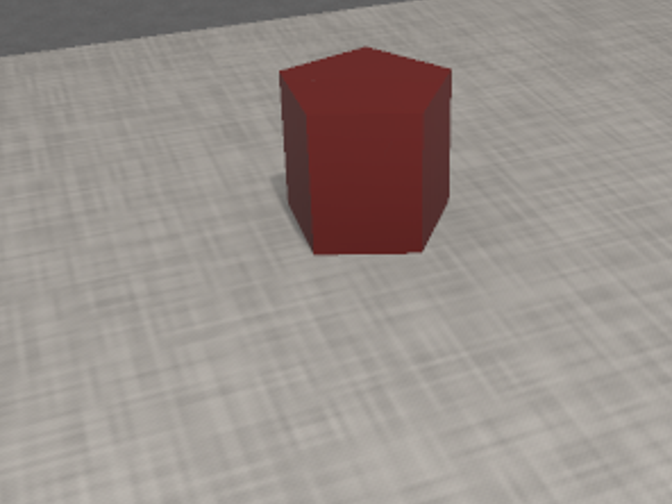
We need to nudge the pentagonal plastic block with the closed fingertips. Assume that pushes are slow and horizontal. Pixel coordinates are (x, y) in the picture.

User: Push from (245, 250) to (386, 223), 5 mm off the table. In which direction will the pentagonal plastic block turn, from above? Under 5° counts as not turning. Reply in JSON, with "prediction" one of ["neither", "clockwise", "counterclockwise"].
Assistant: {"prediction": "counterclockwise"}
